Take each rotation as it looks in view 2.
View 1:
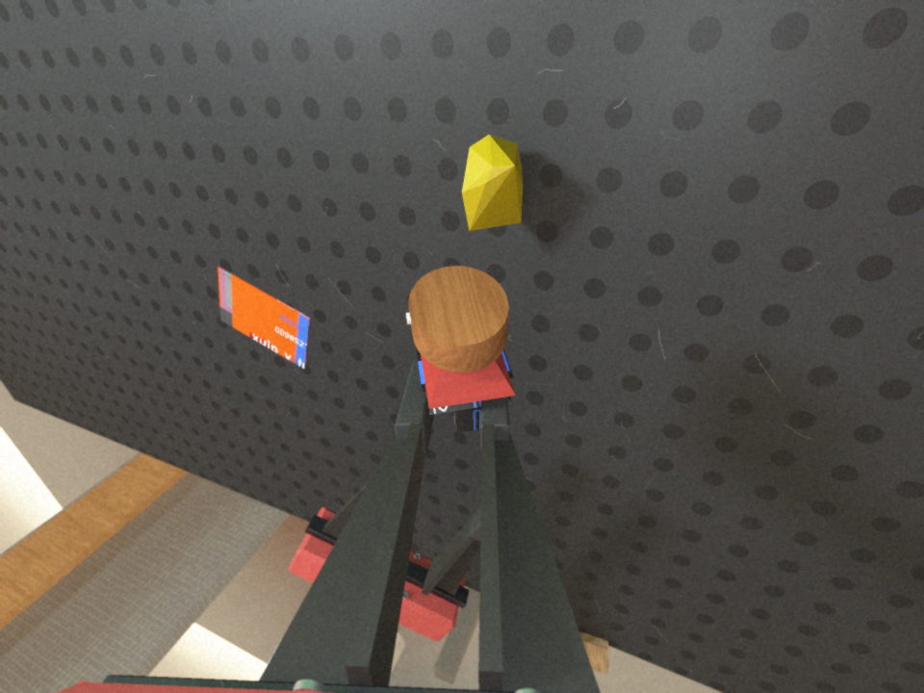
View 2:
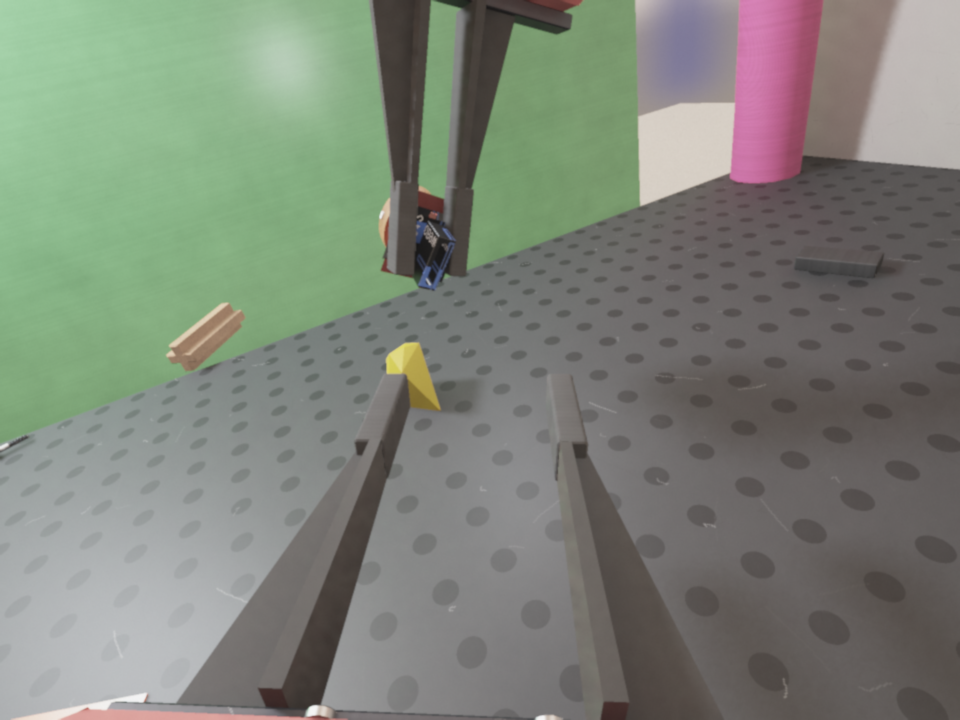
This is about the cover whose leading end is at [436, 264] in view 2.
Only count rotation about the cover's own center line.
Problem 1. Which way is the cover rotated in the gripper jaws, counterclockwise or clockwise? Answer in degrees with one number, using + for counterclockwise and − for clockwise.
-12
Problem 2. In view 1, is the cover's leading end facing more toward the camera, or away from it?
Away
